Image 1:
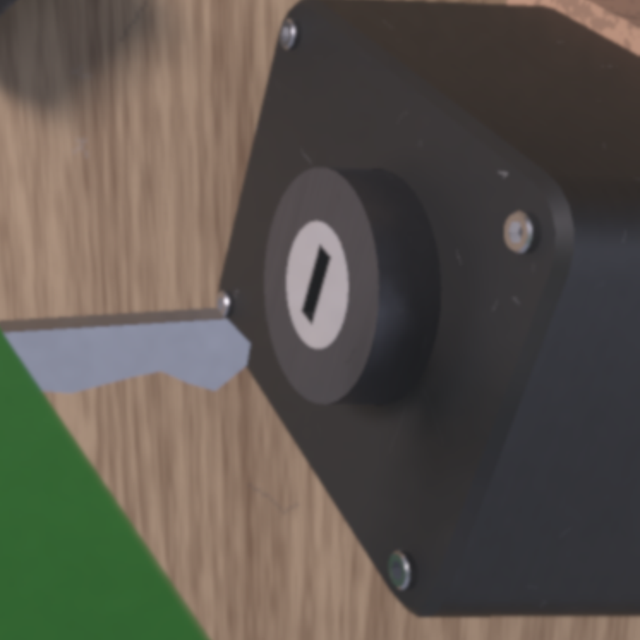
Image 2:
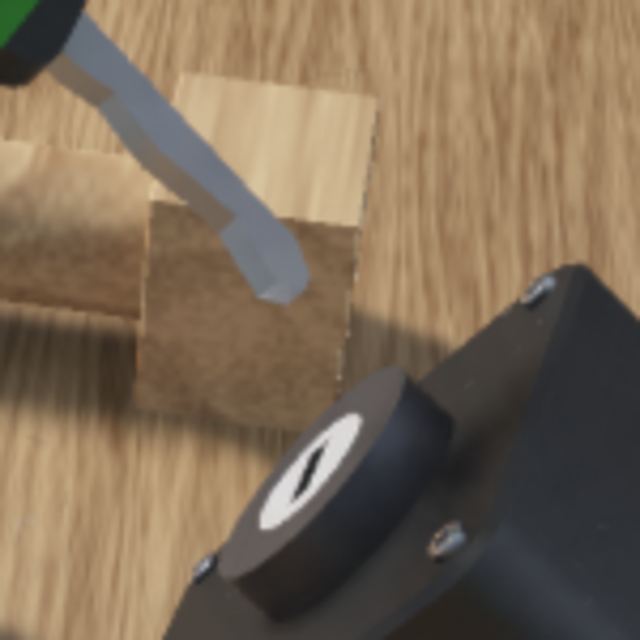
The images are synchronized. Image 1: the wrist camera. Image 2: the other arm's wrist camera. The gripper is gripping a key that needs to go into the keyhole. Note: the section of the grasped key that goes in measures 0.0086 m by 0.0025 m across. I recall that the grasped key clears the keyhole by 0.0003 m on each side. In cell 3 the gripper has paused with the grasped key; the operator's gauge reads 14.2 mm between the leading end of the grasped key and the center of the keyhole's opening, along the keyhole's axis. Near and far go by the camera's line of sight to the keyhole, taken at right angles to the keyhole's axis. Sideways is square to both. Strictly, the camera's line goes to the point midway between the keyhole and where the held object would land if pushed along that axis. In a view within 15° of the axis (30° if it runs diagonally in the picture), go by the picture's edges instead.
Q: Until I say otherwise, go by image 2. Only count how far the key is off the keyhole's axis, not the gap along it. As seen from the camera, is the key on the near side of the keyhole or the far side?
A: near

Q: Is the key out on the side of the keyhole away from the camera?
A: No

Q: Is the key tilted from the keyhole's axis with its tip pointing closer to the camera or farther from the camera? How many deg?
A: 4.3 deg farther

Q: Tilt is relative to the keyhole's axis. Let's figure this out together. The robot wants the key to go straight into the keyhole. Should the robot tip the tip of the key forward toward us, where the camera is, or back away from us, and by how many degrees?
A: Forward toward us, 4.3 degrees.

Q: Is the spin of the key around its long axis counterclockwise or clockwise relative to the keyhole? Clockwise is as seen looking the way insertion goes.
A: Counterclockwise

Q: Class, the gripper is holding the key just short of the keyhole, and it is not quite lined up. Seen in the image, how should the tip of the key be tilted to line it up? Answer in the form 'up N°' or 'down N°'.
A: up 2.9°

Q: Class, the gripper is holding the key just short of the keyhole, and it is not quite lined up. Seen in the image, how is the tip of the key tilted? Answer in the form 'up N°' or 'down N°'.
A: down 2.9°

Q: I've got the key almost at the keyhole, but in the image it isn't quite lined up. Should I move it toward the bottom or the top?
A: bottom

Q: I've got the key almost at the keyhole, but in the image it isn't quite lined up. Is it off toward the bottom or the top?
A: top
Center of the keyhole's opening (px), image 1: (316, 284)
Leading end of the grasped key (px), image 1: (242, 348)
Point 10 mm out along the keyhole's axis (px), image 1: (232, 283)
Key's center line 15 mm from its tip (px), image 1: (104, 357)
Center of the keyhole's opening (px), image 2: (309, 472)
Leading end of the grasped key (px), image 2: (298, 289)
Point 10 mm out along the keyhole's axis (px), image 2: (236, 405)
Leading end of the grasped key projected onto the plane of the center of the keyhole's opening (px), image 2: (404, 390)
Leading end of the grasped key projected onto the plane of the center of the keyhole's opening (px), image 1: (373, 350)

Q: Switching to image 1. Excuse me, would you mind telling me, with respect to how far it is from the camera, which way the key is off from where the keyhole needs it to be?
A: Too near the camera

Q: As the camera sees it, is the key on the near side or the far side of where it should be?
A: the near side
